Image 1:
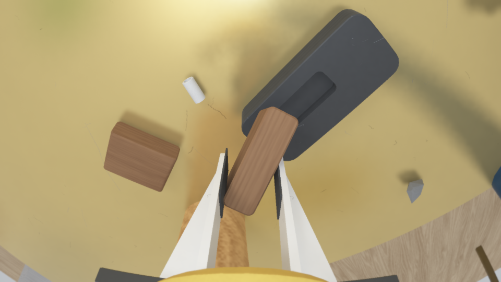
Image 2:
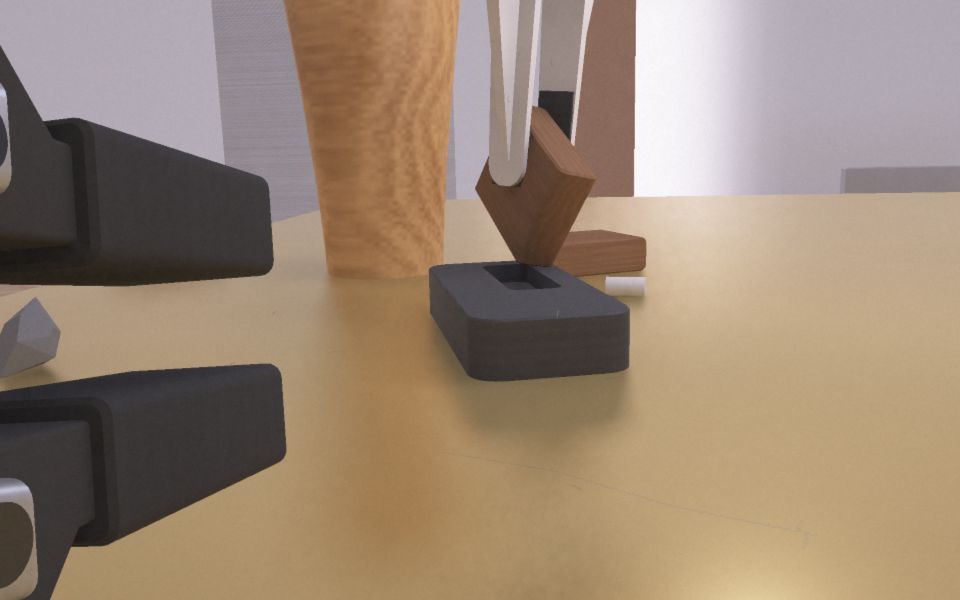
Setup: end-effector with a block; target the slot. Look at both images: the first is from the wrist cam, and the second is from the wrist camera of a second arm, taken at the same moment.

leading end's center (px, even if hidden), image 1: (254, 152)
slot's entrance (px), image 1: (297, 108)
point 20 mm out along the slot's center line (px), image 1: (304, 129)
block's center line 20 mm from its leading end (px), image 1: (257, 157)
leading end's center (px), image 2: (511, 226)
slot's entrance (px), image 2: (518, 275)
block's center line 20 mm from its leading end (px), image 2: (533, 177)
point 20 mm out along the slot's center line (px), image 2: (517, 211)
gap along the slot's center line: 12.2 mm
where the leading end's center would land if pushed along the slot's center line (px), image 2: (511, 261)
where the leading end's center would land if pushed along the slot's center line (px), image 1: (253, 139)

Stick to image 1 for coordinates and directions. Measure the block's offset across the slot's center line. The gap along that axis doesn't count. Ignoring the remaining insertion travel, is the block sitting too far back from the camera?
Yes.

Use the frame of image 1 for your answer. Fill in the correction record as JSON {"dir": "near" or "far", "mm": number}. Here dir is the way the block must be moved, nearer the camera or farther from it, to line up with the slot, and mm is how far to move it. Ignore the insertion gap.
{"dir": "near", "mm": 15.8}

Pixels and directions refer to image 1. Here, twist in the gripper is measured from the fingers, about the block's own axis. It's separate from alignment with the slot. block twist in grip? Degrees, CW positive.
+24.7°

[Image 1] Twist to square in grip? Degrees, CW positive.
-24.7°

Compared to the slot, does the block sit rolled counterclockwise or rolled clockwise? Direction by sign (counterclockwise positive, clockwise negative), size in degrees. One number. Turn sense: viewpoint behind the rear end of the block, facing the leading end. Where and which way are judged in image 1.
13.4

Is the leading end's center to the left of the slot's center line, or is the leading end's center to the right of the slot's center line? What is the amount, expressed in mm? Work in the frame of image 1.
26.9 mm left

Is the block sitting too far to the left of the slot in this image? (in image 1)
Yes

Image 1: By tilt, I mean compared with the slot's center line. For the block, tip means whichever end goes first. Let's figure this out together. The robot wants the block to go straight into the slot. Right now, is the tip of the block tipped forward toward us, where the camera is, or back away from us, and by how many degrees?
Back away from us, 31.0 degrees.

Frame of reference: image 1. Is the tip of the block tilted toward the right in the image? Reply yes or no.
no
